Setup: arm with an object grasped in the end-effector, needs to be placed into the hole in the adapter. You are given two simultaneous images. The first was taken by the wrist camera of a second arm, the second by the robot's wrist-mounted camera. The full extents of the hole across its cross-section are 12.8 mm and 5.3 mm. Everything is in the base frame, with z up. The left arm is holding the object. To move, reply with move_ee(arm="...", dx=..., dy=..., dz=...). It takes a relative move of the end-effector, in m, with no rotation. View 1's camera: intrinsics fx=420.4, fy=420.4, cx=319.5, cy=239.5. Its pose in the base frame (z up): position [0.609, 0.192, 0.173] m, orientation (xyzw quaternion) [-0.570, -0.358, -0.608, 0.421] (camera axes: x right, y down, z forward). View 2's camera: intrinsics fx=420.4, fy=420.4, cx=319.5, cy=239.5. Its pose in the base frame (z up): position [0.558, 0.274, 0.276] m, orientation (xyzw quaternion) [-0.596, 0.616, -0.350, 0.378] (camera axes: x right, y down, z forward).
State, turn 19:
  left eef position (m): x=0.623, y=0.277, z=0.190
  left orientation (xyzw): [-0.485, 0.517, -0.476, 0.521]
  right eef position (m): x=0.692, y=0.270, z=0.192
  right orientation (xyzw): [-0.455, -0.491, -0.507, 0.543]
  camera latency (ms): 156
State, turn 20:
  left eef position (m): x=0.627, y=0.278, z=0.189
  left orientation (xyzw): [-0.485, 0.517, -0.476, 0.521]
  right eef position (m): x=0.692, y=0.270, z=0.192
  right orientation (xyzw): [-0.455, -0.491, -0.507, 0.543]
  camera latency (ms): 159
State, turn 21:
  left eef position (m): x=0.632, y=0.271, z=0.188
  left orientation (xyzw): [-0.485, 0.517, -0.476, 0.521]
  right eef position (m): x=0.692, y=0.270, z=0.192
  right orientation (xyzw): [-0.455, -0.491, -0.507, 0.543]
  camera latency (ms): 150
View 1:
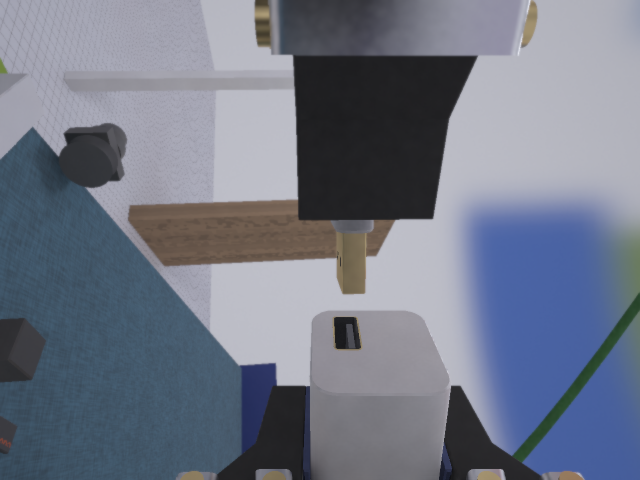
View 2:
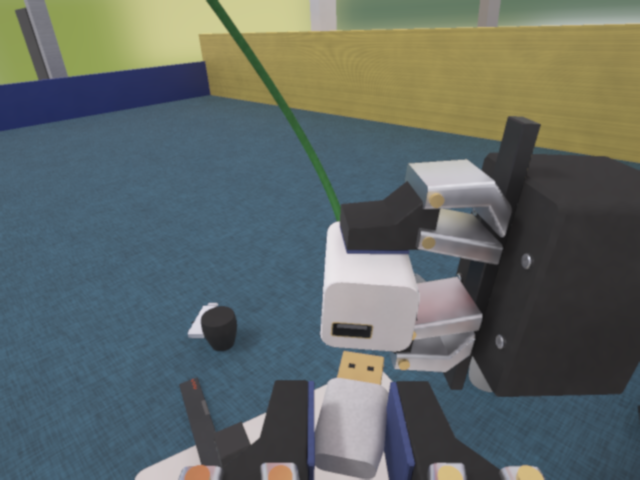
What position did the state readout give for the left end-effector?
x=0.632, y=0.271, z=0.188
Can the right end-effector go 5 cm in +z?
move_ee(arm="right", dx=0.000, dy=0.000, dz=0.050)
